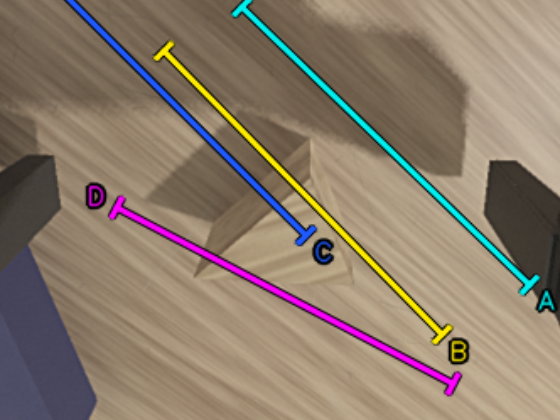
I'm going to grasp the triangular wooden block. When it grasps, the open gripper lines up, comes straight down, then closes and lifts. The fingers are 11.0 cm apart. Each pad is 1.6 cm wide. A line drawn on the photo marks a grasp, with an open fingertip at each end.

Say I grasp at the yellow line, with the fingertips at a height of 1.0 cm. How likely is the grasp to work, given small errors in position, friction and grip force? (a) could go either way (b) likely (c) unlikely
b
